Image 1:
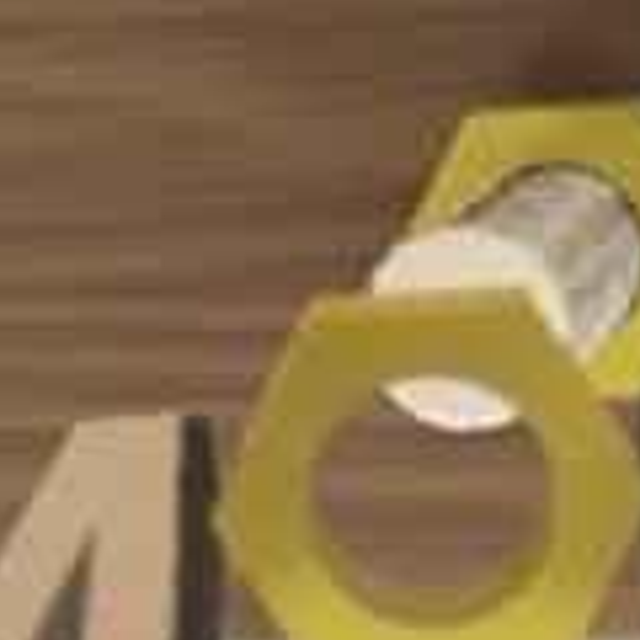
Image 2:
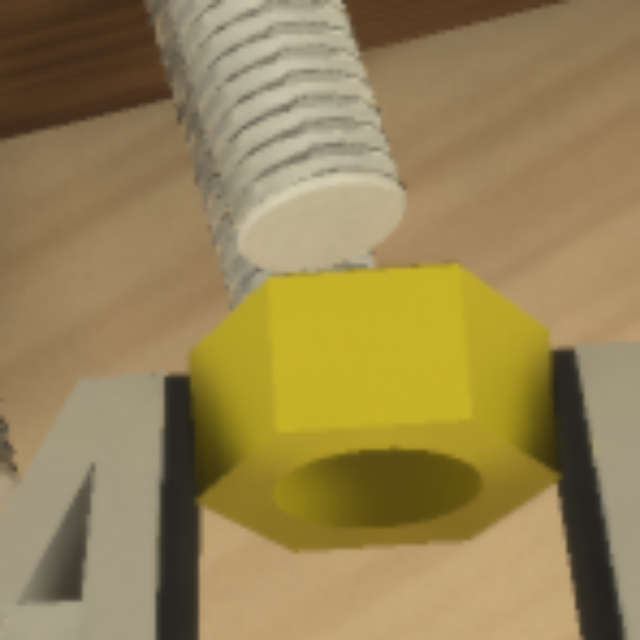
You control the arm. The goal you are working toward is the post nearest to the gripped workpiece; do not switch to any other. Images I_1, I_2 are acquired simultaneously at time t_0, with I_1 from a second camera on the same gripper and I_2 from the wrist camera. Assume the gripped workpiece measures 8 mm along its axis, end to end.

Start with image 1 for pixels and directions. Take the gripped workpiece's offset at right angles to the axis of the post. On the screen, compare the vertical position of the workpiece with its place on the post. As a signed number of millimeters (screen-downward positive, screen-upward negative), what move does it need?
-5.1 mm
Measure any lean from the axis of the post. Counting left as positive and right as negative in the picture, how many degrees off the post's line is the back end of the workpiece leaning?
-12°
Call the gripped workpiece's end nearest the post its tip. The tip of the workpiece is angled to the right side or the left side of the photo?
It is angled to the left side.
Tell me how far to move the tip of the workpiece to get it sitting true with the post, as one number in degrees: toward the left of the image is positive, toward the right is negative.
-12°
